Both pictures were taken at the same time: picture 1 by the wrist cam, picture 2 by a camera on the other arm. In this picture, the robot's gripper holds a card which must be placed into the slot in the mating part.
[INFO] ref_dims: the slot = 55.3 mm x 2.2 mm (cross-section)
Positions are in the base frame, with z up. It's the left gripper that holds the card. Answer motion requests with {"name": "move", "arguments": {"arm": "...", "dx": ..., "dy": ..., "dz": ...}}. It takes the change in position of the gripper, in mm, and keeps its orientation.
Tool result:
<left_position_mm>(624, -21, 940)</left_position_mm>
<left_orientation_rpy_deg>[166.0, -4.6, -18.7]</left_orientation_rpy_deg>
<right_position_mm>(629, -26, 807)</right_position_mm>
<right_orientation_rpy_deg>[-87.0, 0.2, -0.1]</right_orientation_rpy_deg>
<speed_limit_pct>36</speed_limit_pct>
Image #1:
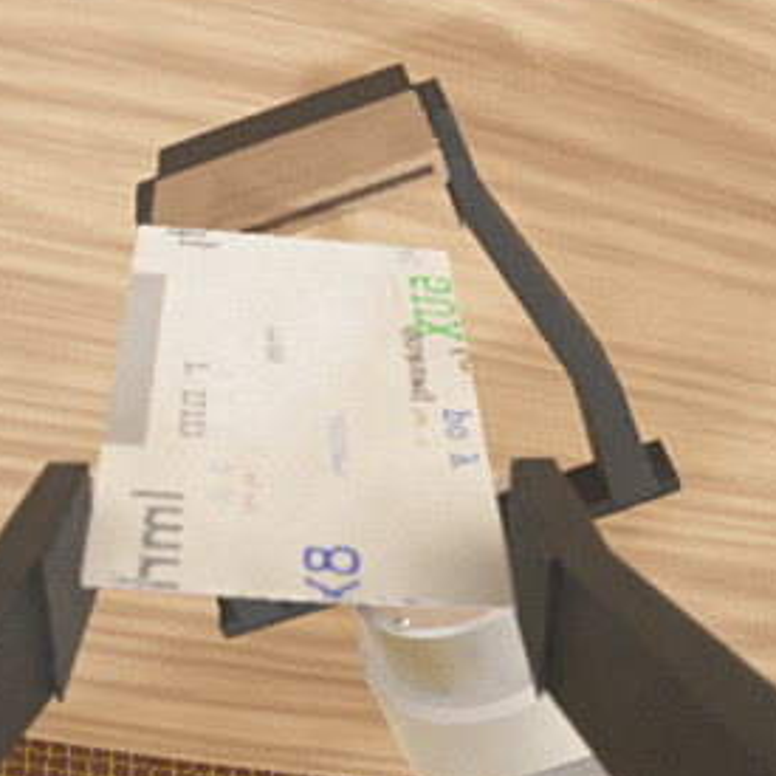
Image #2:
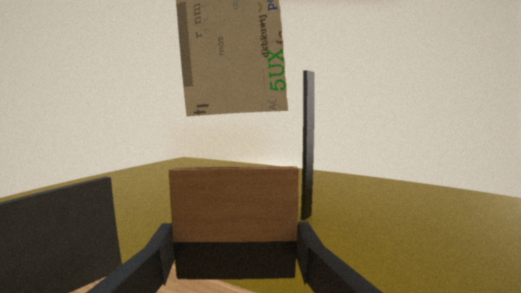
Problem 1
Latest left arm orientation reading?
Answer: [166.0, -4.6, -18.7]

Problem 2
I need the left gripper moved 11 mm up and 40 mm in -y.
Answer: {"name": "move", "arguments": {"arm": "left", "dx": 0, "dy": -40, "dz": 11}}
